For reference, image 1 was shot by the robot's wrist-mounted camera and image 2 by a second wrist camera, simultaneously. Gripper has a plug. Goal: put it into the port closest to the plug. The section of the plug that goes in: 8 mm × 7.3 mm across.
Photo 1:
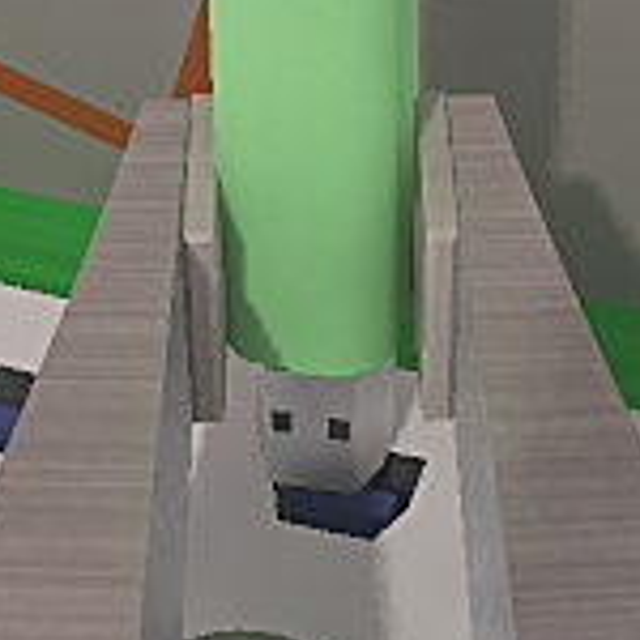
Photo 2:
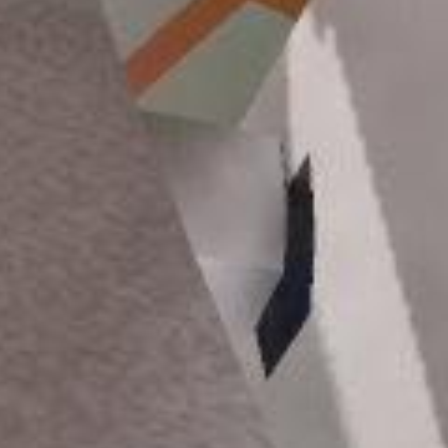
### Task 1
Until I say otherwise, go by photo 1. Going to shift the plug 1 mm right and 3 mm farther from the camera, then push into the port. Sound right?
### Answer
Not yet. That move goes the wrong way. Turn the plug 5.9 deg clockwise, as seen from its back end. Shift the plug 1 mm right and 3 mm closer to the camera. Then push it straight in.
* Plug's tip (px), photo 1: (323, 451)
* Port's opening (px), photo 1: (343, 487)
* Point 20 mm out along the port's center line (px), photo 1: (341, 241)
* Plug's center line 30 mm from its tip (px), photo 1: (317, 64)
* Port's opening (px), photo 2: (283, 272)
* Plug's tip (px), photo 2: (263, 247)
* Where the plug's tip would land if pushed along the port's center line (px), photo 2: (266, 248)
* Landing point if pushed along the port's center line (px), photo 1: (323, 453)
